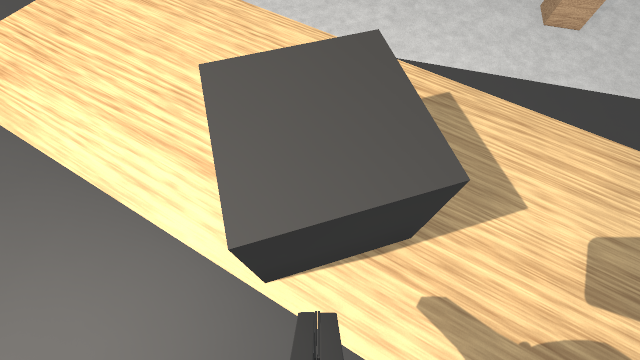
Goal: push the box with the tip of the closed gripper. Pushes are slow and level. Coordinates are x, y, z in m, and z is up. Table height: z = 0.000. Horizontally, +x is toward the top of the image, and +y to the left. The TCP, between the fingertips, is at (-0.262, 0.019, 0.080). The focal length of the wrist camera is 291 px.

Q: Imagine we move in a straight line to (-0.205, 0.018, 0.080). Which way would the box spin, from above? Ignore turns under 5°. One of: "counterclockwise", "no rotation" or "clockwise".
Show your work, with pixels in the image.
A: The push goes from (317, 318) to (319, 181).
In the image, it goes mostly up.
The center of mass is at (318, 162). Projected to the push's height, it's at (319, 126).
The push's line passes through the center of mass.
Pushing up, through the center of mass, slides it with almost no turn.
Answer: no rotation
